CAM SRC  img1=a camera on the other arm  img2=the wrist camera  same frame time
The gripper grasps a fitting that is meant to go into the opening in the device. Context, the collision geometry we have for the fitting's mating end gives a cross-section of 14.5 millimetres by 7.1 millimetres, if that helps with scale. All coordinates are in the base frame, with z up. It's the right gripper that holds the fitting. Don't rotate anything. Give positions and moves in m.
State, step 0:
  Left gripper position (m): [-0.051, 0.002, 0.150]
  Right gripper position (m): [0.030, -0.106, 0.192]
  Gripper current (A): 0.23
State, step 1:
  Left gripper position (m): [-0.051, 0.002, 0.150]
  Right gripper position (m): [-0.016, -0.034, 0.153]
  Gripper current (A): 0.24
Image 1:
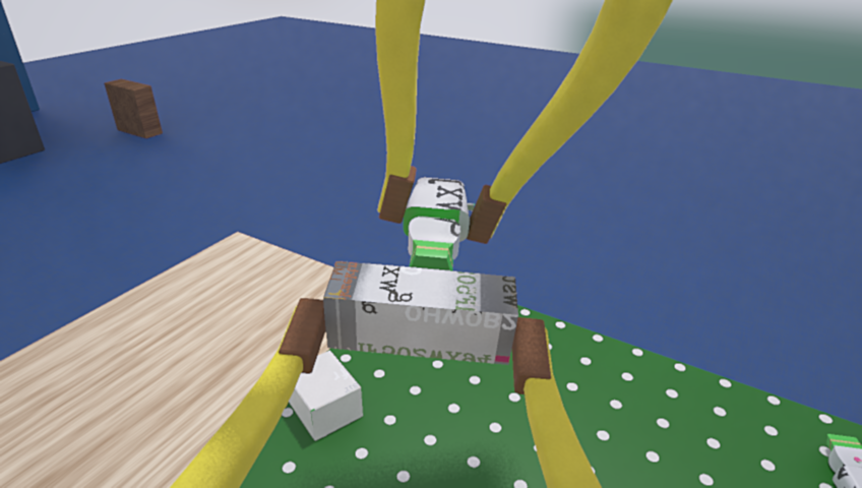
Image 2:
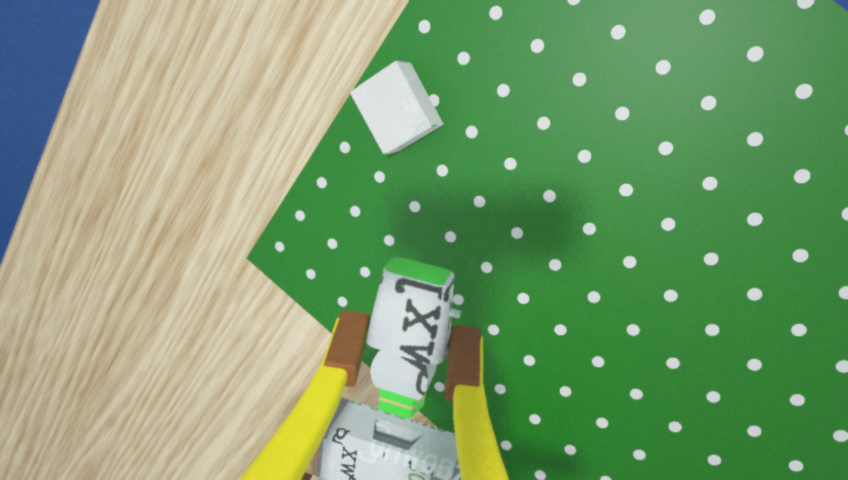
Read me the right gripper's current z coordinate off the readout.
0.153
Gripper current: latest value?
0.24 A
